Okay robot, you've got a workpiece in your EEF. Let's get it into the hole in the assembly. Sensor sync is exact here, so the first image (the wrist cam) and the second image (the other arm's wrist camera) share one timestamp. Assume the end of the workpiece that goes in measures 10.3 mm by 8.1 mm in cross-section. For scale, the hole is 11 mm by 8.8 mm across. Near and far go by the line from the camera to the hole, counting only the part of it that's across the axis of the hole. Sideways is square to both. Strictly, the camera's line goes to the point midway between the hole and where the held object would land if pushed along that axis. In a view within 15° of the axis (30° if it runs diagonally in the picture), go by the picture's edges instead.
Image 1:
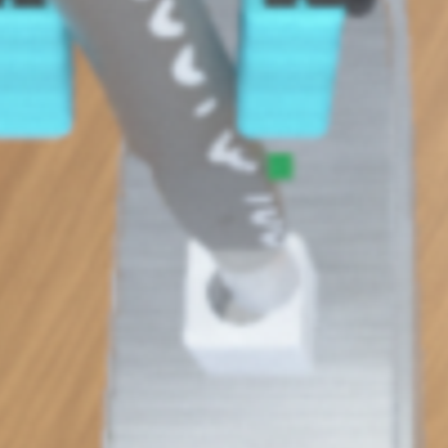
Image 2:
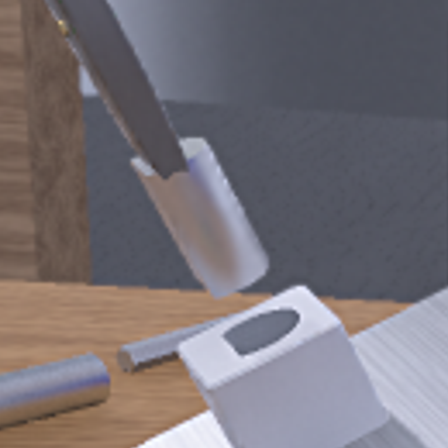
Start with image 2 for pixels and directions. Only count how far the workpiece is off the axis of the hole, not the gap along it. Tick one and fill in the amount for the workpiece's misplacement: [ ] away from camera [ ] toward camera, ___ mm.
Away from camera, 4 mm

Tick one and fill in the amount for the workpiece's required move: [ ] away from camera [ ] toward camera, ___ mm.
Toward camera, 4 mm

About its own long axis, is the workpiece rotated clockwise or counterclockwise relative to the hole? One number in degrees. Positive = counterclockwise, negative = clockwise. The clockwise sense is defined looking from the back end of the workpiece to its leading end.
0

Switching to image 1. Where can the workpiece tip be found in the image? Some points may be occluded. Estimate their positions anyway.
[264, 279]

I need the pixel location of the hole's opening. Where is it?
[243, 290]

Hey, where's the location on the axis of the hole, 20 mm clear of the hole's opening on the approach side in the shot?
[217, 243]

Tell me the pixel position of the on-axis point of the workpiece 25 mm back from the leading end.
[234, 216]

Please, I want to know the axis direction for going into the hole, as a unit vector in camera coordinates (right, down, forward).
[0.23, 0.37, 0.90]

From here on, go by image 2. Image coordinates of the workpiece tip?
[229, 279]

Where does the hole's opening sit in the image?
[256, 333]

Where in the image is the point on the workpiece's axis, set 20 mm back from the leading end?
[152, 139]

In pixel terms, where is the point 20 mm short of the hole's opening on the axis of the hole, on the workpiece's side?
[181, 195]

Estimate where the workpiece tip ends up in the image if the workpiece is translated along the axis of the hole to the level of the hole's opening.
[252, 320]

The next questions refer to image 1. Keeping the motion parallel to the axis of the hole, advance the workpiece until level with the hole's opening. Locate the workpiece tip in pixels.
[271, 293]

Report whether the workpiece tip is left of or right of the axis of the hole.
right

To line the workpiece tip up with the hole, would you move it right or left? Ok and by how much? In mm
3 mm left

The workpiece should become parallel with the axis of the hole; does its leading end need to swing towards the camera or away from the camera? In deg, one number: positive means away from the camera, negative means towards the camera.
0

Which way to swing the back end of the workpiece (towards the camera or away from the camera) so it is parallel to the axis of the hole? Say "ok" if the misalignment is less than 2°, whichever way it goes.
ok
